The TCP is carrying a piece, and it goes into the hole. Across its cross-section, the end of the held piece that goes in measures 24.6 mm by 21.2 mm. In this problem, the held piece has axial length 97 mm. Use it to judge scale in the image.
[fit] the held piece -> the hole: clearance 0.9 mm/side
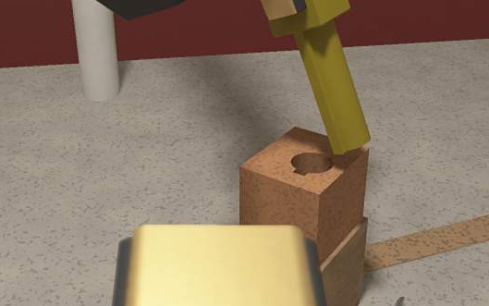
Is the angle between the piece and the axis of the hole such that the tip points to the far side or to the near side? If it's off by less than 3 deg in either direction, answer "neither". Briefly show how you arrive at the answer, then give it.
If it were straight, the piece would be seen about 63° from end-on
It's seen about 70° from end-on
Its top leans 70 - 63 = 7° to the far side, so its tip points to the near side
Answer: near side
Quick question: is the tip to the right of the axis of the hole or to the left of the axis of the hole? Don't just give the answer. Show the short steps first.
Tip at (351, 142), hole at (312, 162)
Gap along the axis ≈ 12.5 mm
Pushed straight in, it lands at (349, 163)
Its miss has a component of 37.5 px right
Scale that way ≈ 1.87 px/mm
Offset = 37.5 / 1.87 = 20.1 mm
Answer: right
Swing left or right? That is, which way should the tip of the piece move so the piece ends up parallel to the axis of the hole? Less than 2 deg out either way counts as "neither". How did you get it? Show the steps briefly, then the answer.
Tip at (351, 142)
50 mm back along its center line: (322, 55)
If it were straight, that would be at (358, 54)
The difference has a component of 35.3 px left
At about 2.0 px/mm, that's 35.3 / 2.0 = 17.6 mm
Its top leans asin(17.6 / 50) = 21° that way, so its tip points right
Answer: left
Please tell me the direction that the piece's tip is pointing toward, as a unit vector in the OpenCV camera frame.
[0.34, 0.92, 0.20]
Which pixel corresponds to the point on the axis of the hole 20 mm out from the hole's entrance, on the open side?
(313, 129)
